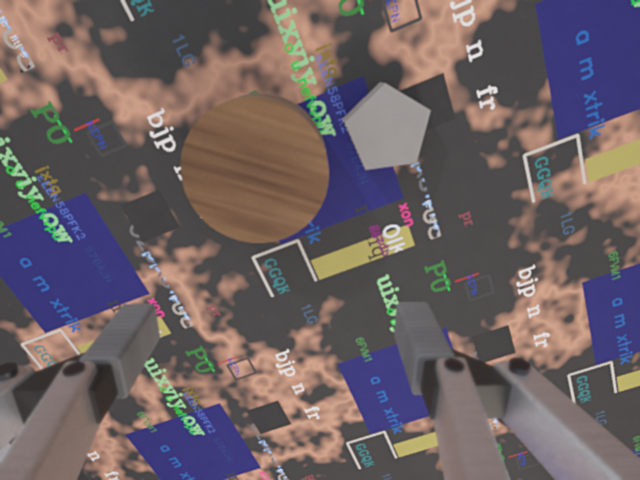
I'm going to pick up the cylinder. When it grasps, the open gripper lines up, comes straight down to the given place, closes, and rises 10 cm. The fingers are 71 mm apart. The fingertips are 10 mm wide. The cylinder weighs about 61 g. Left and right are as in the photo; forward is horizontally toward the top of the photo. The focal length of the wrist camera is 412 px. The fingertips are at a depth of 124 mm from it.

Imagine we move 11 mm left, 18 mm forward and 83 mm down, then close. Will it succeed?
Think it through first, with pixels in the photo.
Open fingertips: (188, 189) and (339, 189)
Their height above the table: 17 mm
Way in: clear.
The fingers overlap it by 16 mm from their tips.
Width at the pads: 61 mm
Once gripped, the pads press on it about 10° from head-on.
Weight: about 61 g
Center of mass: (259, 166), 11 mm horizontally from the middle of where it's gripped
The pads can hold that.
Answer: Yes.

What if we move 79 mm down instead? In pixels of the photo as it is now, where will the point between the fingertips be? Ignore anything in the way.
(289, 227)

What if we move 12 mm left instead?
(238, 320)
